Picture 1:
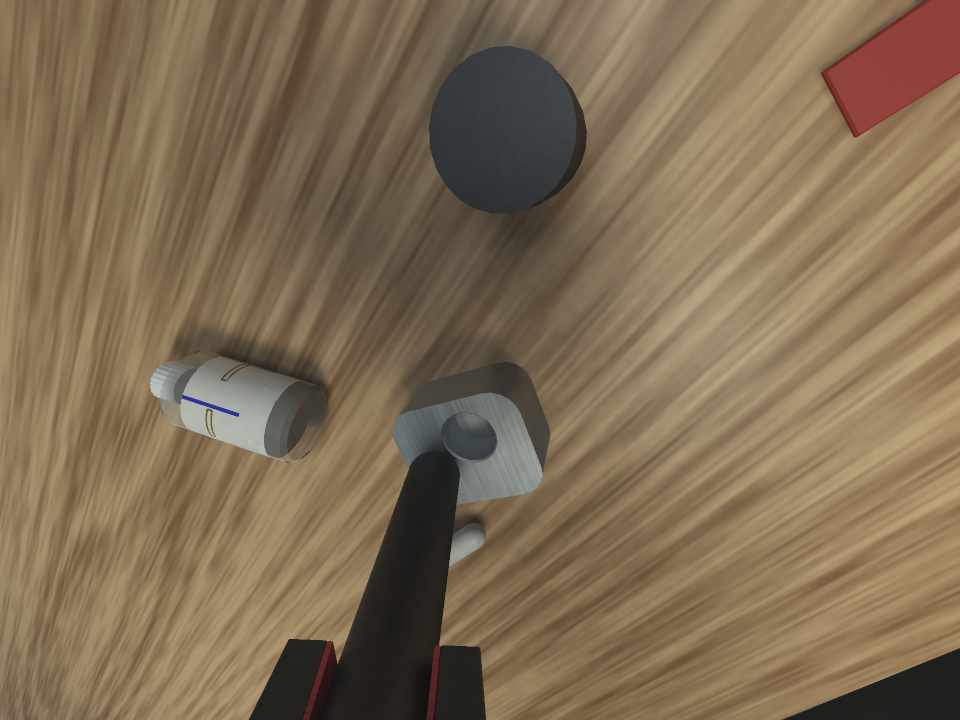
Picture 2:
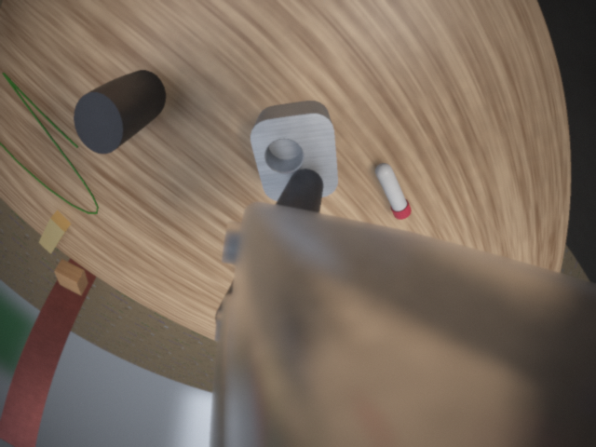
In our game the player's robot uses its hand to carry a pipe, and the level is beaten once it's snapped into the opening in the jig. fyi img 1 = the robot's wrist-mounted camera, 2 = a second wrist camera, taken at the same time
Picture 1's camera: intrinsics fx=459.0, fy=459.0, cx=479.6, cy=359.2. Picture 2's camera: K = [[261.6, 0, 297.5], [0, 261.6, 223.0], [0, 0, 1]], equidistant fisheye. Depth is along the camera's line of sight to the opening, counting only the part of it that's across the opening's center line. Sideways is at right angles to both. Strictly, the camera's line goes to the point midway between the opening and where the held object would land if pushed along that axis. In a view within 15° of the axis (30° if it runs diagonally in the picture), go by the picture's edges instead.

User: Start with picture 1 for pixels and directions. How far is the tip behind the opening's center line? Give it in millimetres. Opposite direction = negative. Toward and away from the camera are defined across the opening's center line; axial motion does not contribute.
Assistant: 18.9
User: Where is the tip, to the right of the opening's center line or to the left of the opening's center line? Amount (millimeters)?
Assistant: left, 5.1 mm
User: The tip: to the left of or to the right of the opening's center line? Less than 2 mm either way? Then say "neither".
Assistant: left
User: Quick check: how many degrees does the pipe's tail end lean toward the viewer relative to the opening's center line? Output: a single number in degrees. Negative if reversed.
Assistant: 15
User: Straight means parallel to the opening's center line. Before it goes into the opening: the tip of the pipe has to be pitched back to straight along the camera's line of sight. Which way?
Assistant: Toward the lens
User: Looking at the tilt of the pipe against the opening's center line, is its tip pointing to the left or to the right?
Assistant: left
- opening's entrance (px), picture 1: (468, 438)
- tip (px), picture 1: (434, 475)
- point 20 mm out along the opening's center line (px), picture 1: (452, 470)
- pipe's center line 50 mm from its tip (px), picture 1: (413, 561)
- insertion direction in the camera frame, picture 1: [0.24, -0.39, 0.89]
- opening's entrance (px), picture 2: (284, 156)
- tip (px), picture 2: (306, 185)
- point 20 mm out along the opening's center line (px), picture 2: (282, 175)
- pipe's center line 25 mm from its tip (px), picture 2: (300, 202)
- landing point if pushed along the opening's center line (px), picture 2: (305, 180)
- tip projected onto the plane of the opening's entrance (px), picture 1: (438, 467)
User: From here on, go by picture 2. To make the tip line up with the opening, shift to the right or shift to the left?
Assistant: left
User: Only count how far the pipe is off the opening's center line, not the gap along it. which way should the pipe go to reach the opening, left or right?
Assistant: left
